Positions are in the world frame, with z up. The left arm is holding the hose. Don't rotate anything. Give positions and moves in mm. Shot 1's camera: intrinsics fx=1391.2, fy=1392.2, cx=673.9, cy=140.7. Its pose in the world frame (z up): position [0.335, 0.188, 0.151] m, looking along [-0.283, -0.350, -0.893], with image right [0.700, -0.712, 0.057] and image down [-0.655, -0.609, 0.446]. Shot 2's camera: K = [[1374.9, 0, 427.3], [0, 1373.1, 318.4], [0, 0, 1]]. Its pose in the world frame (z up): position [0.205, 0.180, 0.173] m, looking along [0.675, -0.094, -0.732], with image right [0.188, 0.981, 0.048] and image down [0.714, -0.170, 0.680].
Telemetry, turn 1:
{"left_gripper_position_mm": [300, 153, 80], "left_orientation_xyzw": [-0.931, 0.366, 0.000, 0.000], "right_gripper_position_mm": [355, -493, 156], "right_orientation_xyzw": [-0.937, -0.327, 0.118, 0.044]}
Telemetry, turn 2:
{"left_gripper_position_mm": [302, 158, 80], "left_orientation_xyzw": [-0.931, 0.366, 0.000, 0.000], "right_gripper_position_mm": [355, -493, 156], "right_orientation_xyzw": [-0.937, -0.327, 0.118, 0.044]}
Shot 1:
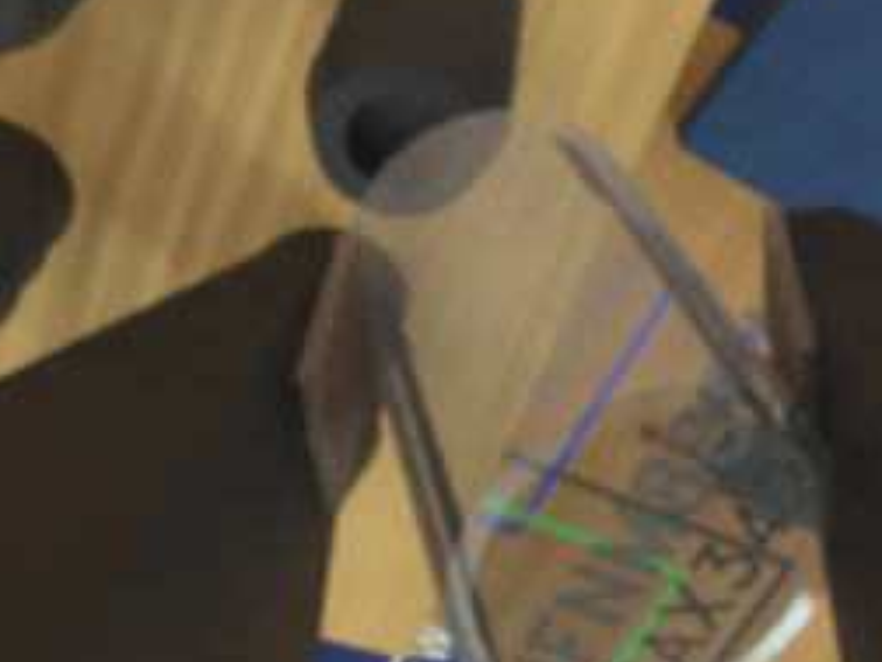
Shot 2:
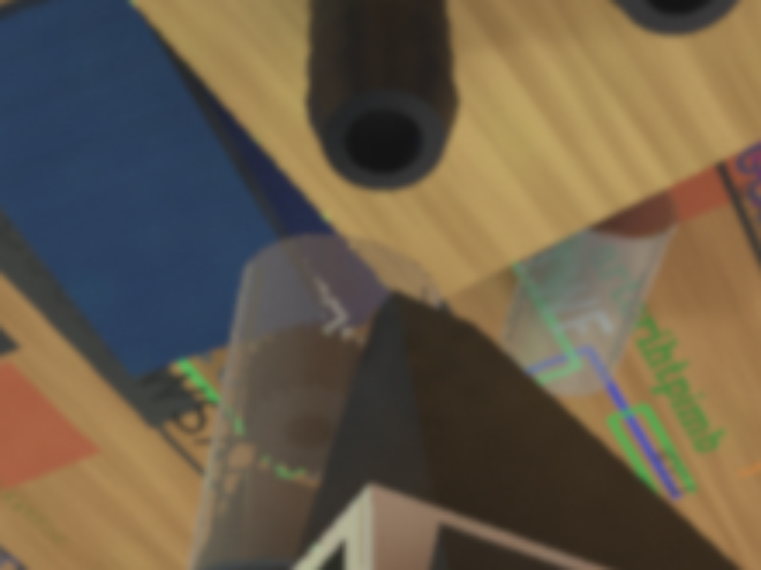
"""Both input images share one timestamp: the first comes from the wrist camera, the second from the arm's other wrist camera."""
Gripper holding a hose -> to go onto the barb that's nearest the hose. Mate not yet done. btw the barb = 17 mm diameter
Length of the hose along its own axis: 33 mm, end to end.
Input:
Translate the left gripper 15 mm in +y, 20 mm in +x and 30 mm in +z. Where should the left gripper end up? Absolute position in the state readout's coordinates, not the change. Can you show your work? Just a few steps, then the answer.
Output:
Now at [302, 158, 80]
Move by [20, 15, 30]
x: 302 + 20 = 322
y: 158 + 15 = 173
z: 80 + 30 = 110
Answer: [322, 173, 110]
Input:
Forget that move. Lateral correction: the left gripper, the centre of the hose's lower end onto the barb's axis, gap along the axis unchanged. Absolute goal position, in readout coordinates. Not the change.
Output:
[296, 164, 80]
